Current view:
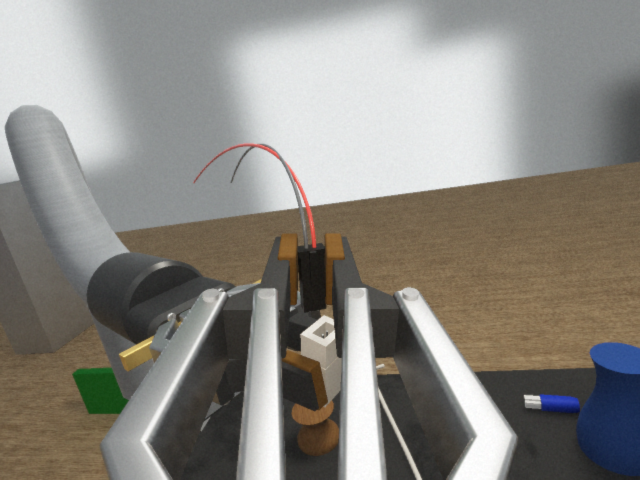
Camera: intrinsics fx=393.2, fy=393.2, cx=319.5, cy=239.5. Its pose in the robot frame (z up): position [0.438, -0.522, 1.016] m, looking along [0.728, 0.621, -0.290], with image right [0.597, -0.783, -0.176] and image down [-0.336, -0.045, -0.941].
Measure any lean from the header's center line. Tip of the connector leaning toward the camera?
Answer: Yes
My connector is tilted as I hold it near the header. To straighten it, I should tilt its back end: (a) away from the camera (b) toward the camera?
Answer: b
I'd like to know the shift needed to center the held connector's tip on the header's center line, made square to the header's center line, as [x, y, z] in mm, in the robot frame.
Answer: [3.9, -2.8, -0.7]
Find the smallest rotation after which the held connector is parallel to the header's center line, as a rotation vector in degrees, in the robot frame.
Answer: [4, -1, 0]
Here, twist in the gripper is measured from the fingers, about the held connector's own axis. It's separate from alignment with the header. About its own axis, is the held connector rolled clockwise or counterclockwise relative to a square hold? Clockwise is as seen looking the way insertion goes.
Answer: Counterclockwise
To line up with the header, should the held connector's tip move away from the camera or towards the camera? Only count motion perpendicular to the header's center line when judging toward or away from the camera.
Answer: Away
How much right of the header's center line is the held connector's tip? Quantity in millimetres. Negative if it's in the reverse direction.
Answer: -4.7
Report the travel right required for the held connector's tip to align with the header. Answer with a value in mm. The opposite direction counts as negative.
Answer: +4.7
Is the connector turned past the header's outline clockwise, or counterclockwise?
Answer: clockwise
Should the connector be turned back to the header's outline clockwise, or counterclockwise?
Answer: counterclockwise
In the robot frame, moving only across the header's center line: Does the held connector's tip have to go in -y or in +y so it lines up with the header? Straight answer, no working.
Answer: -y
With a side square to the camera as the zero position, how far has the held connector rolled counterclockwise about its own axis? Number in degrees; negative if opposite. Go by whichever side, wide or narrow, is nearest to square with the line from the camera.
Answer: +13
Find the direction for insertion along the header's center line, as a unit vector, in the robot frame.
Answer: [0.00, 0.23, -0.97]
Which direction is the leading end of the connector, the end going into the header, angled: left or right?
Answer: right
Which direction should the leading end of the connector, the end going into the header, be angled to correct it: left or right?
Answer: left
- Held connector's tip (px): [313, 307]
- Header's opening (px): [324, 330]
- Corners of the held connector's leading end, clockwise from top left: [300, 306], [322, 302], [326, 309], [304, 313]
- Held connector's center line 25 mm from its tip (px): [310, 249]
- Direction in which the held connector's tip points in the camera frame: [0.04, 0.93, 0.37]
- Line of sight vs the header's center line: 52 degrees
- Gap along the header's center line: 12.0 mm
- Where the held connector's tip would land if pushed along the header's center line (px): [313, 332]
